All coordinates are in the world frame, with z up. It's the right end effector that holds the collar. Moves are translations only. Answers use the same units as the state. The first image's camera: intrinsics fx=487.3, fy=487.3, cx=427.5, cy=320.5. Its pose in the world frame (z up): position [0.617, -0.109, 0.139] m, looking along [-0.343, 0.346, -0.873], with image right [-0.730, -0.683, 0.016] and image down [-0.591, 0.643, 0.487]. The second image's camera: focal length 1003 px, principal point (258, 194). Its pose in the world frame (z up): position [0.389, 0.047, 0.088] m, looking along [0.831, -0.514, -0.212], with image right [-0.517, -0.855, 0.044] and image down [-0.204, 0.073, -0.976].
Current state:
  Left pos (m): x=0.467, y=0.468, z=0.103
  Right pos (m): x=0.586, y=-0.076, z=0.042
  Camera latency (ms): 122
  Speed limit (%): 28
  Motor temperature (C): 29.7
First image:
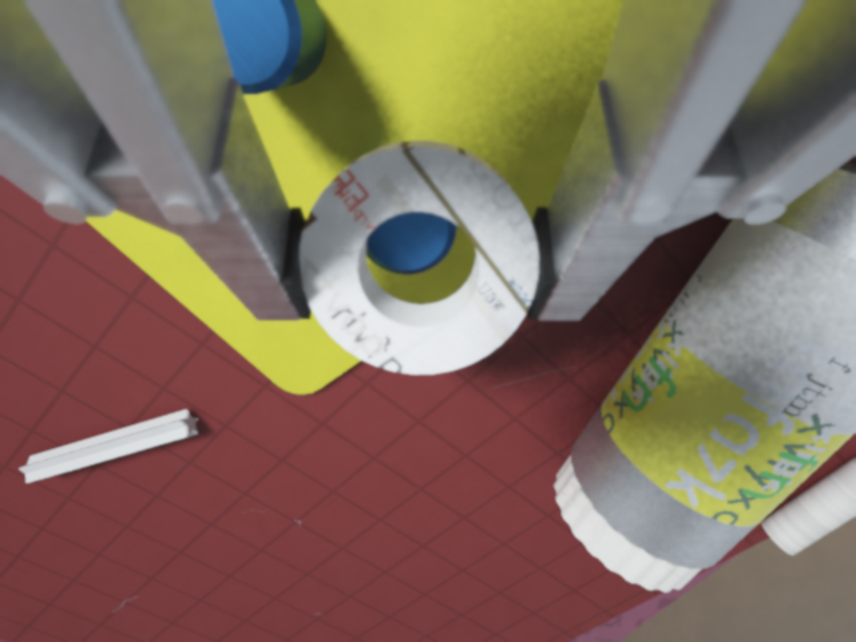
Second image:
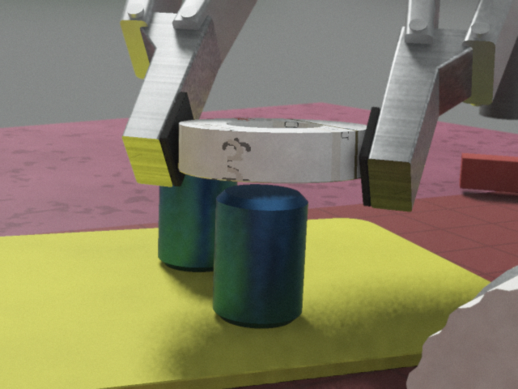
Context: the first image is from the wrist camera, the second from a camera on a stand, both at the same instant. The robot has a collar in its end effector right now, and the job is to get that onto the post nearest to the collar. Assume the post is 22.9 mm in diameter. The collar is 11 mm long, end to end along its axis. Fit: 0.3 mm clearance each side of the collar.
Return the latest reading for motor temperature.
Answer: 29.7 C
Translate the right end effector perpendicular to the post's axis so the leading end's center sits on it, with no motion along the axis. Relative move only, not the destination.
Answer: x=0.005, y=0.000, z=0.000
